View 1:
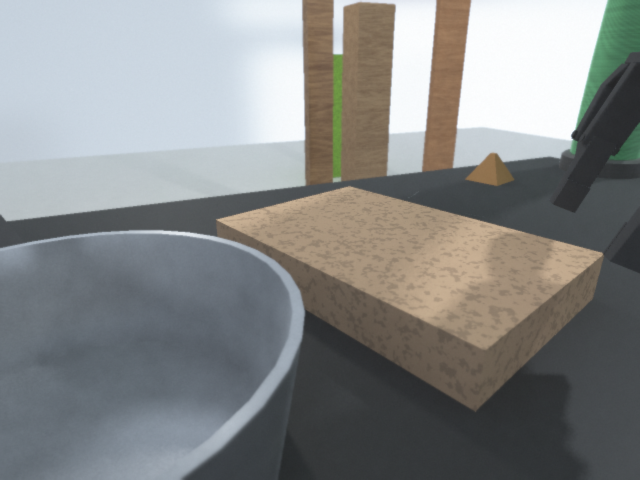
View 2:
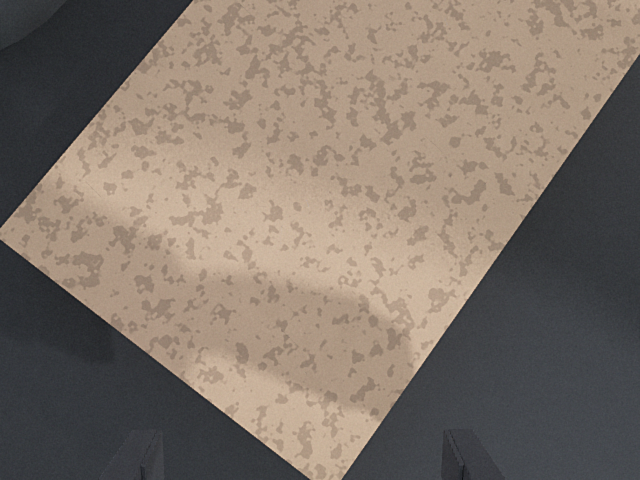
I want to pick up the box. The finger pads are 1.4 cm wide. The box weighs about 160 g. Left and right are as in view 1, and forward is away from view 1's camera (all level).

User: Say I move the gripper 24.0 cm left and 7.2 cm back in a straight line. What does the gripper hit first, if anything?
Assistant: The pan
